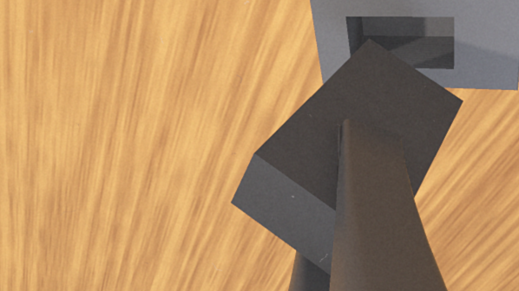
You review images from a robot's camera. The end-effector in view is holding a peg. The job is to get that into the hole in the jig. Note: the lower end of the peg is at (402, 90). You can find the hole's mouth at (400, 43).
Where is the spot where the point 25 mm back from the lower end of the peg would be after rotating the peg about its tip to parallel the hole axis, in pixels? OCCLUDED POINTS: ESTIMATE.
(391, 138)
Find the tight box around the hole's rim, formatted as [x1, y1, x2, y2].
[345, 16, 454, 69]
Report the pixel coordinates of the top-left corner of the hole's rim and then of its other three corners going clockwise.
(345, 16), (454, 16), (454, 69), (351, 66)
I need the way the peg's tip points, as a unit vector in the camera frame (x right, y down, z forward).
[0.40, -0.44, 0.80]
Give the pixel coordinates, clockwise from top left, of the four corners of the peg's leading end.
(369, 38), (463, 100), (433, 140), (345, 80)
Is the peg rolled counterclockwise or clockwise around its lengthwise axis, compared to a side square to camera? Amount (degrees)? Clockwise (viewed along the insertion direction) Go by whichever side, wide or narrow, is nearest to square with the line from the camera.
2.3° counterclockwise
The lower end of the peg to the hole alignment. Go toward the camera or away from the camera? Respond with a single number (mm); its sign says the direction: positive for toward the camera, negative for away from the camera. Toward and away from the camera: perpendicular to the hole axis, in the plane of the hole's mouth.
6
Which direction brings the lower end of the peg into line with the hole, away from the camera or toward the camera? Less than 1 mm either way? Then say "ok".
toward
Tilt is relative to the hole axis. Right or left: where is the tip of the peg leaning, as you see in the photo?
right
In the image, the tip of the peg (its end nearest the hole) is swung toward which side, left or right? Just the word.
right
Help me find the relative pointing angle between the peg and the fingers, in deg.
26.2
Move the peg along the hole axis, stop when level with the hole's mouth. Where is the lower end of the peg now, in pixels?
(409, 58)
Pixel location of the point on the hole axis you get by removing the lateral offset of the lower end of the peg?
(392, 73)
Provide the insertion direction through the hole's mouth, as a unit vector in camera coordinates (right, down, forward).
[0.21, -0.56, 0.80]
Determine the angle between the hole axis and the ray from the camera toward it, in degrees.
31.0
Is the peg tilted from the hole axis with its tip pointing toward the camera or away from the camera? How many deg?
3.7° away
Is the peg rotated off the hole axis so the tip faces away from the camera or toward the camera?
away
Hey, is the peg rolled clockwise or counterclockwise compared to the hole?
clockwise
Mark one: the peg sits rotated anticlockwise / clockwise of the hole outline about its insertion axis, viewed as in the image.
clockwise
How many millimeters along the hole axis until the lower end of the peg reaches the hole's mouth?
20 mm
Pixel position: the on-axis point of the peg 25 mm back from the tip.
(374, 128)
